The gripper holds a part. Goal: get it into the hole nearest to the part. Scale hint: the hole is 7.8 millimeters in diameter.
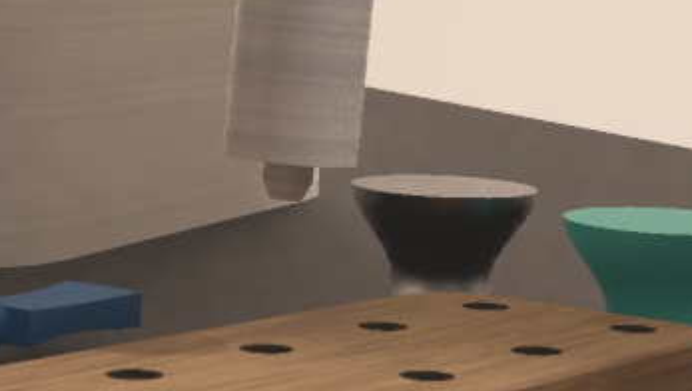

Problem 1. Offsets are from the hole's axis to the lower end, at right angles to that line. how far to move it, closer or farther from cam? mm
farther, 4 mm

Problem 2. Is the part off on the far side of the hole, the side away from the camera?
No

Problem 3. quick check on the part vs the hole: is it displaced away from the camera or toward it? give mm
toward the camera, 4 mm

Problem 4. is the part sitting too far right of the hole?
yes

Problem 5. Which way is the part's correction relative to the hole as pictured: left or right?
Left

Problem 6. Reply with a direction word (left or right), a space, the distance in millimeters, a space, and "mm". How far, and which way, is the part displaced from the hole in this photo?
right 2 mm

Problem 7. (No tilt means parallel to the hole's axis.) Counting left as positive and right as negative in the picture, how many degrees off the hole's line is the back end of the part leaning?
-3°

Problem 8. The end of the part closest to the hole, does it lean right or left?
It leans left.
